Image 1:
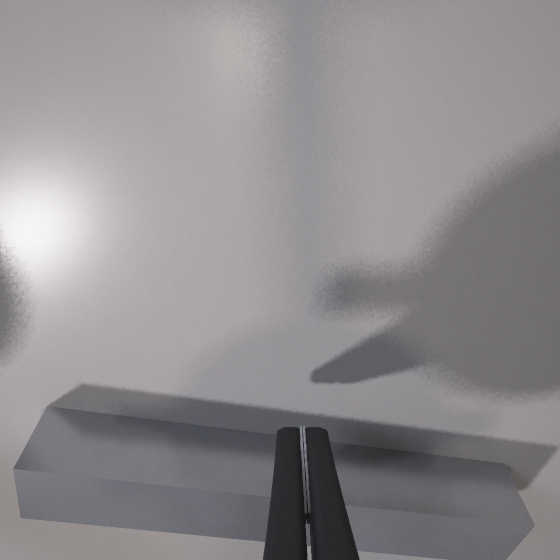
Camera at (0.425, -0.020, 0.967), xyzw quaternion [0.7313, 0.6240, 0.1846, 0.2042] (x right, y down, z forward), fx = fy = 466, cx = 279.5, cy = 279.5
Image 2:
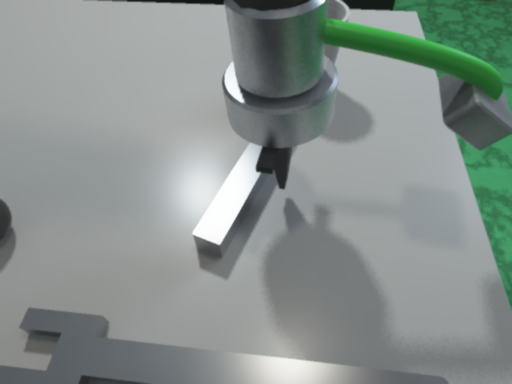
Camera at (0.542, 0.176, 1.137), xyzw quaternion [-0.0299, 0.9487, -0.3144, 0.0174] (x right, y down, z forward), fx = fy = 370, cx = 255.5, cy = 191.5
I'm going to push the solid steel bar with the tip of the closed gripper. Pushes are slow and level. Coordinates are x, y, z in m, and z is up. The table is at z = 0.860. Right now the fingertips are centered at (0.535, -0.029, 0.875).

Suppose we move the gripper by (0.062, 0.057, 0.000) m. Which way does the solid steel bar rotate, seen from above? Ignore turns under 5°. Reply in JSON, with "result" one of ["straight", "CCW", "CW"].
{"result": "CW"}
